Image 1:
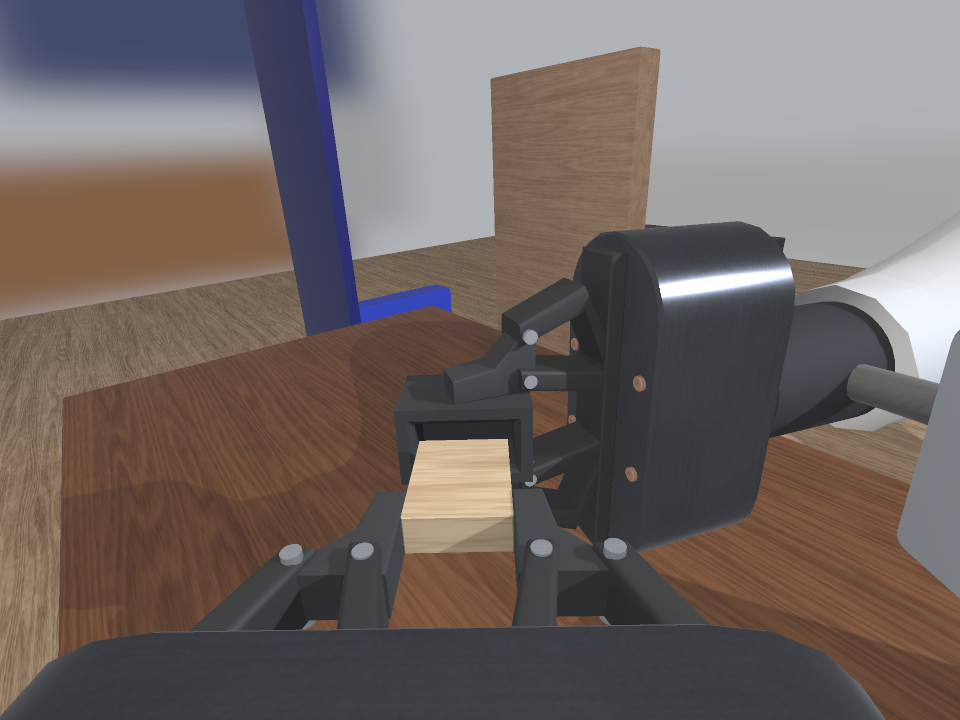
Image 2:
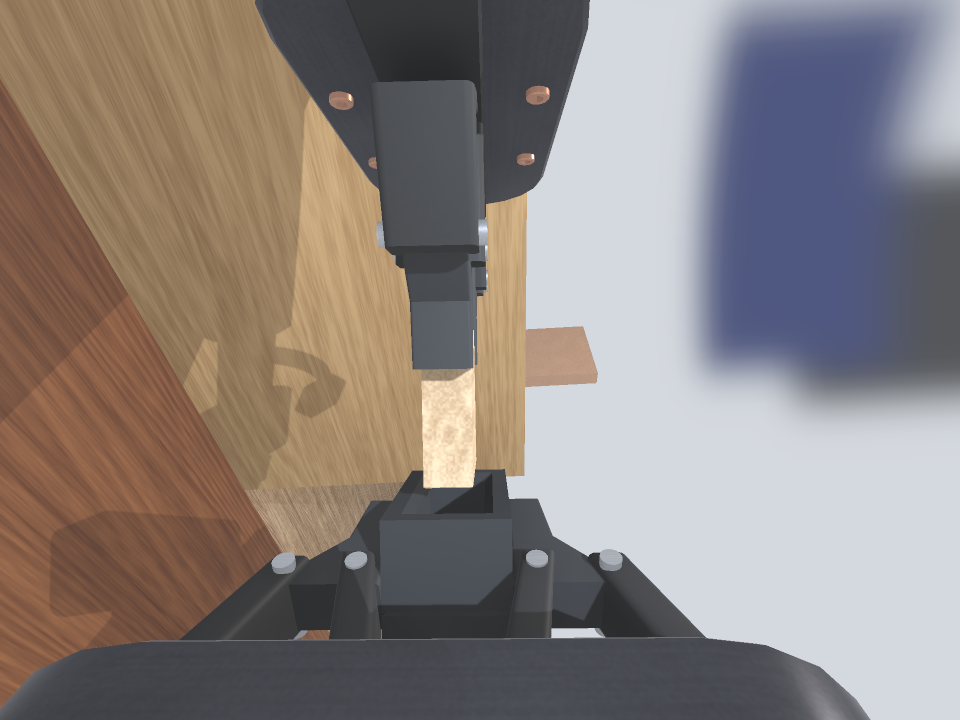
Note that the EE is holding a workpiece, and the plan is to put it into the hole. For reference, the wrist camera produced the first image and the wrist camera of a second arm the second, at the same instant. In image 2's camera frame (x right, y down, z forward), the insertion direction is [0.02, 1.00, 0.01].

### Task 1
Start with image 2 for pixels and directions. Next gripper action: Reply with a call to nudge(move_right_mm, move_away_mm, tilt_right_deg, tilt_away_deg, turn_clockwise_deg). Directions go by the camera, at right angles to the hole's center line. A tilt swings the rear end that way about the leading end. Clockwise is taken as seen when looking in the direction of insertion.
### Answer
nudge(0.0, 0.0, 0, 0, 0)
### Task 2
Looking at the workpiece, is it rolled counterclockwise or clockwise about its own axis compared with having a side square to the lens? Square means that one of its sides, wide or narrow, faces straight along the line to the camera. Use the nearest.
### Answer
Clockwise
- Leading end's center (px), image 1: x=464, y=454
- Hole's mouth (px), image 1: x=465, y=447
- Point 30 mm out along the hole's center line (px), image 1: x=460, y=508
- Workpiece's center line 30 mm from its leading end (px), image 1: x=459, y=518
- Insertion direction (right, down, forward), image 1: [0.01, -0.36, 0.93]
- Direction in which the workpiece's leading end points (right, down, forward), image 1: [0.01, -0.36, 0.93]
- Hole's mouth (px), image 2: x=453, y=490
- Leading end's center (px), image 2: x=452, y=473
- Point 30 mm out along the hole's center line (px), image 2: x=450, y=369
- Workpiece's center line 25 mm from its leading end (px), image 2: x=451, y=372
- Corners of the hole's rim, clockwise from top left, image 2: x=429, y=475, x=485, y=474, x=483, y=510, x=411, y=511
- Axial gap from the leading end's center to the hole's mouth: 4.2 mm
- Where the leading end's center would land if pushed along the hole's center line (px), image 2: x=453, y=490
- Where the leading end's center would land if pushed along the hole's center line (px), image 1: x=465, y=447
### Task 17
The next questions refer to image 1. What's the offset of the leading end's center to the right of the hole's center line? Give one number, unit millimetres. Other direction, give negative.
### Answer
0.0
